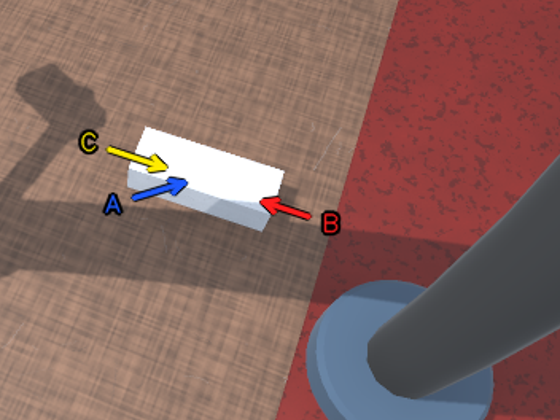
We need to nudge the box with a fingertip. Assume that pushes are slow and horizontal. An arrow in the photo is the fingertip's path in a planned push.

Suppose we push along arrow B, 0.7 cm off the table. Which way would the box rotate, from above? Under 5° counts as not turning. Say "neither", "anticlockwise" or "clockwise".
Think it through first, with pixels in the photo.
The push goes from (308, 216) to (263, 201).
In the photo, it goes mostly left.
The center of mass is at (203, 179).
The push's line passes through the center of mass.
Pushing left, through the center of mass, slides it with almost no turn.
Answer: neither
